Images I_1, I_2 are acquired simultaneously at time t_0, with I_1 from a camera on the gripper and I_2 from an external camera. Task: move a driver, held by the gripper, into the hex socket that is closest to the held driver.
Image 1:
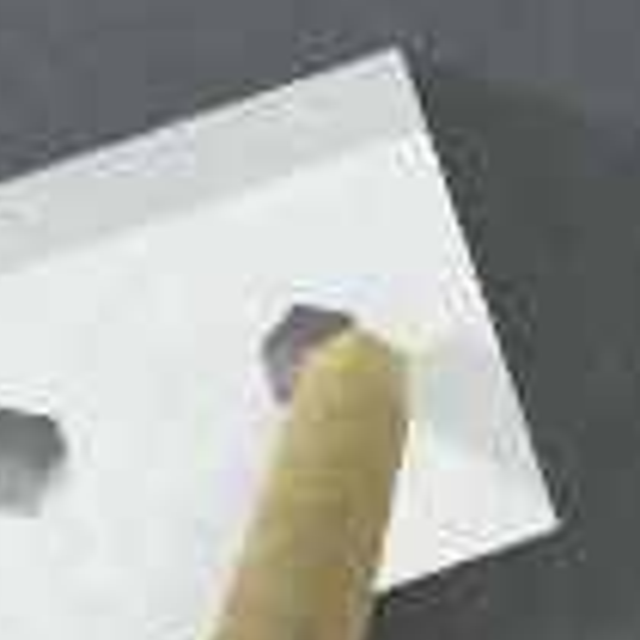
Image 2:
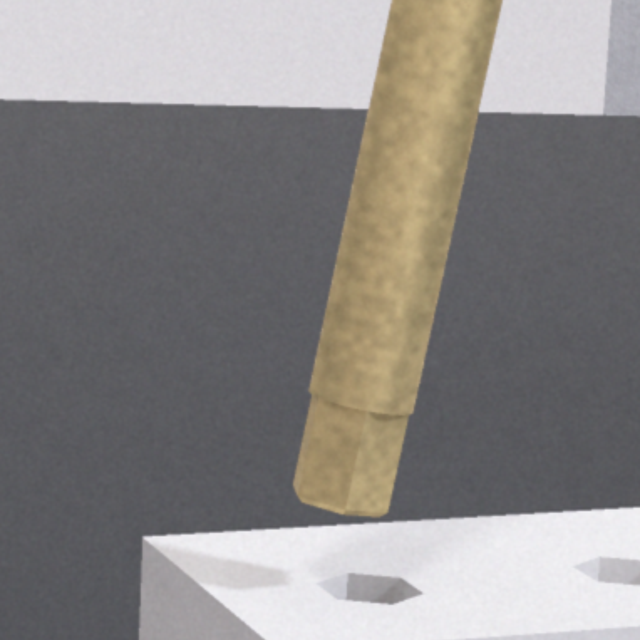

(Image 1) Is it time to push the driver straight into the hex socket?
Not yet. Tilt the driver's tail end 10° right, pivoting on its tip. Roll it 18° counterclockwise, as seen from its tail end. Shift the driver 3.5 mm left. Then slide it straight in.

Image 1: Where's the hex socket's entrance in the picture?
(314, 358)

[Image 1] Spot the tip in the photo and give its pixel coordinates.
(359, 379)

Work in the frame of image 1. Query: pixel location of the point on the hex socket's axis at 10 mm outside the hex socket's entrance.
(319, 397)

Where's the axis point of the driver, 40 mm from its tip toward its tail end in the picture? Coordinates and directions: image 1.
(297, 604)

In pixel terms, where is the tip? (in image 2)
(338, 504)

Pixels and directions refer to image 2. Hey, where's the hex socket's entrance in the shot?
(369, 588)

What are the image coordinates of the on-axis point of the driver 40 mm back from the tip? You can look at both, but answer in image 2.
(429, 82)

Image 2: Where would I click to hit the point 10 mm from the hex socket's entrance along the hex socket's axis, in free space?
(375, 486)

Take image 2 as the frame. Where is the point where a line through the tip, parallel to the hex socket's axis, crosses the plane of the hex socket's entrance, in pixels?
(333, 589)

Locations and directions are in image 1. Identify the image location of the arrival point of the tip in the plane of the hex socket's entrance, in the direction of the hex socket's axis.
(354, 348)
